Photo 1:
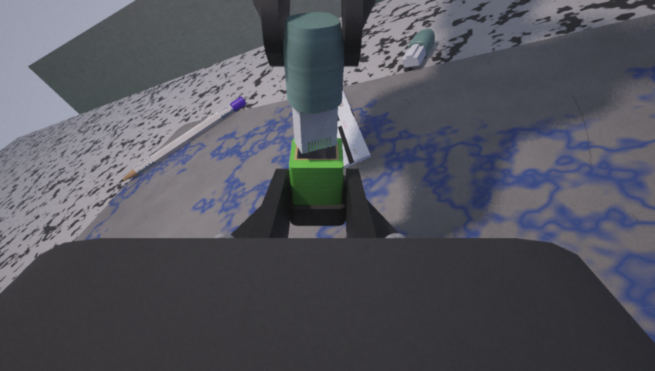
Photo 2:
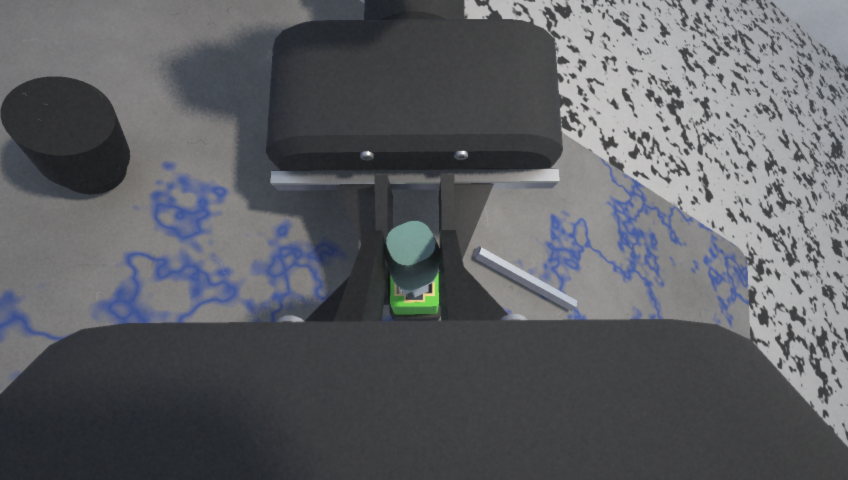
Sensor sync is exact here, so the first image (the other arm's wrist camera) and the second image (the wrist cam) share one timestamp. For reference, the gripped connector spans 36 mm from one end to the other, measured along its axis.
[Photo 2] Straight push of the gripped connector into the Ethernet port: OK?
No. Turn the gripped connector 24° clockwise, as seen from its tail end. Then guide it straight in.
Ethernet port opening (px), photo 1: [316, 151]
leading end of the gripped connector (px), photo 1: [315, 143]
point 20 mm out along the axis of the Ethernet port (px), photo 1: [315, 93]
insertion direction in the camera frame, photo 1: [0.00, 0.74, 0.67]
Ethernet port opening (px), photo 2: [414, 283]
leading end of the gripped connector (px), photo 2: [415, 280]
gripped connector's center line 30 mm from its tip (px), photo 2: [411, 250]
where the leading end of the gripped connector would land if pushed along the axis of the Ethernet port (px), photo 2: [415, 282]
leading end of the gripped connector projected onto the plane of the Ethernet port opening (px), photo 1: [316, 152]
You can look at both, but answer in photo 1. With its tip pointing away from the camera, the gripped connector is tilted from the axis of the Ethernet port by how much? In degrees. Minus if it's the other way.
2
